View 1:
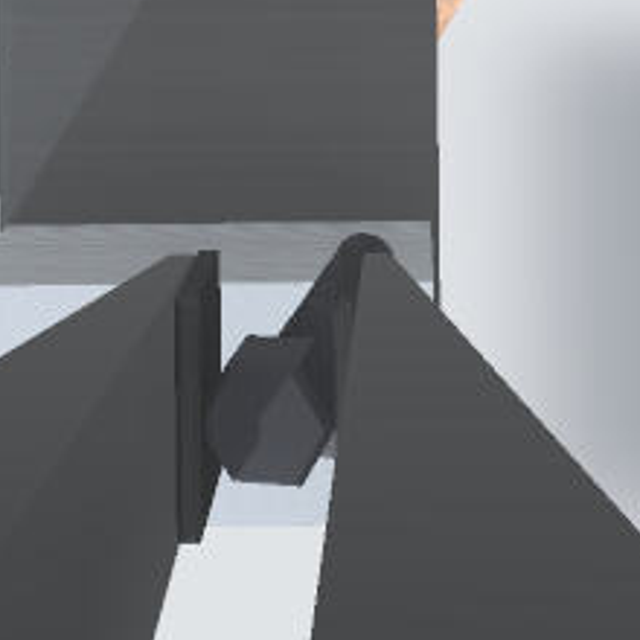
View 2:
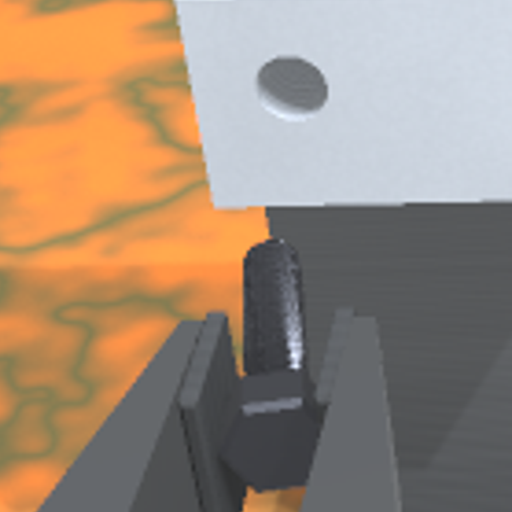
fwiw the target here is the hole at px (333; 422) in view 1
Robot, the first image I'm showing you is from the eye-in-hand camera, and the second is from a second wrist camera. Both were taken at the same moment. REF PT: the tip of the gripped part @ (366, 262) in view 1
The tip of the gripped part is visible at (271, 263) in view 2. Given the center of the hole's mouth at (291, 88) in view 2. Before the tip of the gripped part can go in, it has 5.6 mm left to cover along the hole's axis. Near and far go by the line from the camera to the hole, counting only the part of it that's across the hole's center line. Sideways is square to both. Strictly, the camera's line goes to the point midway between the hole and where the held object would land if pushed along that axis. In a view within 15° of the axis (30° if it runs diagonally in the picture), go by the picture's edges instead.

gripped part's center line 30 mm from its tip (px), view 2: (278, 417)
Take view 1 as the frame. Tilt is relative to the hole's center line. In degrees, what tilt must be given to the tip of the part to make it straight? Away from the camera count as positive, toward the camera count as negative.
+6°
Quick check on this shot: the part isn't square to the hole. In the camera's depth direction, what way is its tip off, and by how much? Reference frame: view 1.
Toward the camera, 6°
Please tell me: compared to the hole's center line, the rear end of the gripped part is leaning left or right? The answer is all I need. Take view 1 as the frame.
left
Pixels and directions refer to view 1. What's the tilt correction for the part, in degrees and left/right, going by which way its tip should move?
10° left
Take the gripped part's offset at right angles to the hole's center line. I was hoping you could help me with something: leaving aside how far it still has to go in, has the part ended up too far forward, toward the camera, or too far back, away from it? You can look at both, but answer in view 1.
forward
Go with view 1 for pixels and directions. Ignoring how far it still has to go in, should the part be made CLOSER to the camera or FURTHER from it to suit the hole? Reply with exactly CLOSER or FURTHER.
FURTHER
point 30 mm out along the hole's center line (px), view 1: (316, 558)
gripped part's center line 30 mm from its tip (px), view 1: (282, 396)
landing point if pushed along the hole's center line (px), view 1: (367, 246)
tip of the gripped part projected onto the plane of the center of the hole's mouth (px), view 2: (280, 234)
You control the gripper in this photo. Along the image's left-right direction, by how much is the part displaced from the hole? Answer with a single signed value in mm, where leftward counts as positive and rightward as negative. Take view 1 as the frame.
-1.4 mm
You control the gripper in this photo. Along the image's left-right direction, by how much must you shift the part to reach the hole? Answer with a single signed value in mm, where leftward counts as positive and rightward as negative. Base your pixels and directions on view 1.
+1.4 mm
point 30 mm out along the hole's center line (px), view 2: (238, 251)
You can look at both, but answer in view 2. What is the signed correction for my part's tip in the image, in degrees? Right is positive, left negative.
8°
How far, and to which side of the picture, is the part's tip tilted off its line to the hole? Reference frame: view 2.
8° to the left
